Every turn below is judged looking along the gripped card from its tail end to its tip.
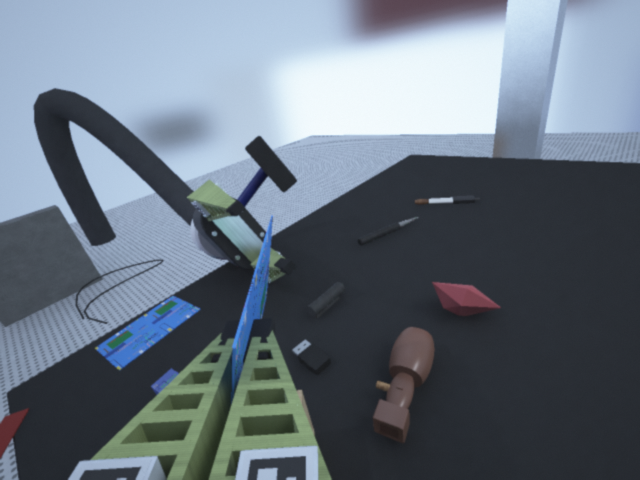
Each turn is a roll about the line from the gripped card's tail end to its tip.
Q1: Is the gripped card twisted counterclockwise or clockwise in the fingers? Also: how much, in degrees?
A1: 11° clockwise
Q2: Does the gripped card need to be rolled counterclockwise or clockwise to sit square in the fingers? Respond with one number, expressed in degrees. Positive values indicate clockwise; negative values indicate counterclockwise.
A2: -11
